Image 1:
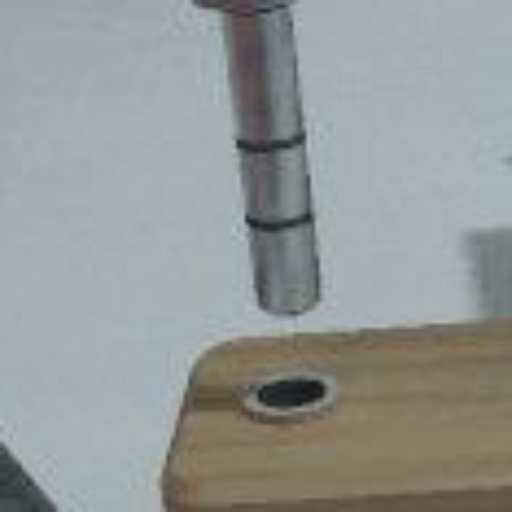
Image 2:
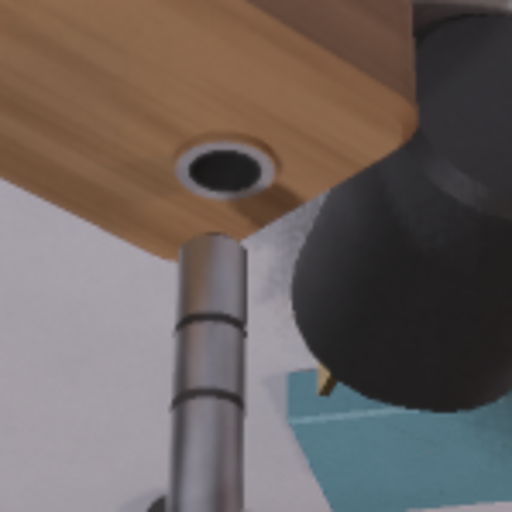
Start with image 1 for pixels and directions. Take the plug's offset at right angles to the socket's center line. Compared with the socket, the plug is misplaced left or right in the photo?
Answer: Right
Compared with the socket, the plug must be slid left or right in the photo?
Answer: Left
